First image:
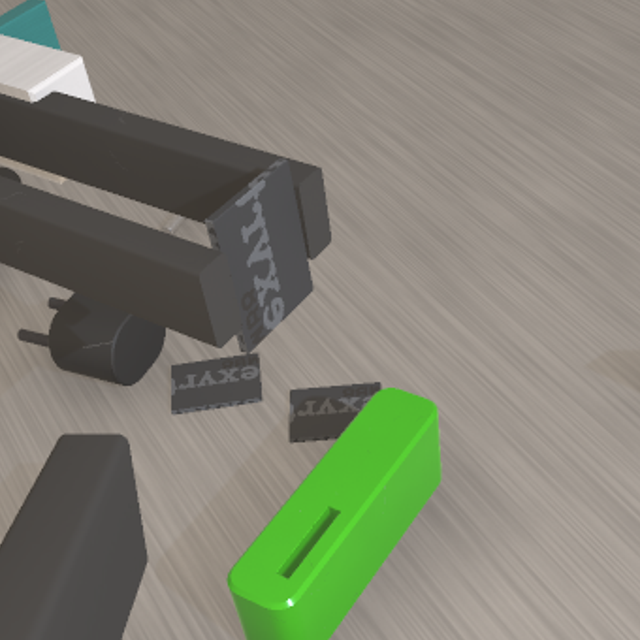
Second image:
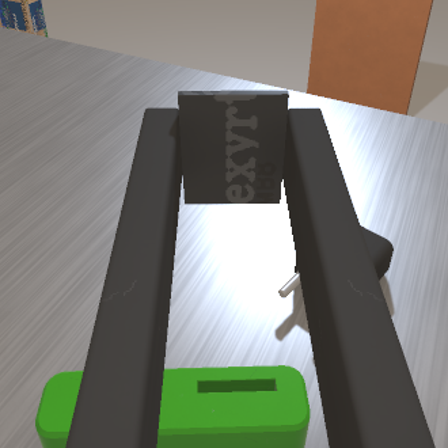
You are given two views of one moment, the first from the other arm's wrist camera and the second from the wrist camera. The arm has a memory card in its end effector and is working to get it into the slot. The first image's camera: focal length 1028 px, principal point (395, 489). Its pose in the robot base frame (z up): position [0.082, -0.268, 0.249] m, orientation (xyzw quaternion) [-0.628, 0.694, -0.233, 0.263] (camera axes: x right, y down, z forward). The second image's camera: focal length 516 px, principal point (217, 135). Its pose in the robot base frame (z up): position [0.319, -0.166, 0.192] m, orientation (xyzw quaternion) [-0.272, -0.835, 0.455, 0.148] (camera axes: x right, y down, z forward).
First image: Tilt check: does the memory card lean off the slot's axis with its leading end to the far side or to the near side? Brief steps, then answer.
If it were straight, the memory card would be seen about 51° from end-on
It's seen about 54° from end-on
Its rear end leans 54 - 51 = 3° to the far side, so its leading end points to the near side
Final answer: near side
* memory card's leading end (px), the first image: (278, 320)
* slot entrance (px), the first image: (309, 541)
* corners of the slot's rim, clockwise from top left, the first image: (328, 505), (340, 510), (288, 578), (276, 572)
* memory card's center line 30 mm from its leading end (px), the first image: (249, 197)
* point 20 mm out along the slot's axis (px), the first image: (298, 493)
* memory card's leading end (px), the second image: (232, 201)
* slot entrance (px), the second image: (236, 385)
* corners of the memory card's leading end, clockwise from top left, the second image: (185, 199), (279, 198), (280, 204), (184, 205)
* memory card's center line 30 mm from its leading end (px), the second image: (233, 100)
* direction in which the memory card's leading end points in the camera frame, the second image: [0.01, 0.82, 0.58]
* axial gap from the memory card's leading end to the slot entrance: 76.0 mm
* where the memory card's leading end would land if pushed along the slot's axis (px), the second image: (228, 378)
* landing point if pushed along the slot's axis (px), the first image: (322, 538)
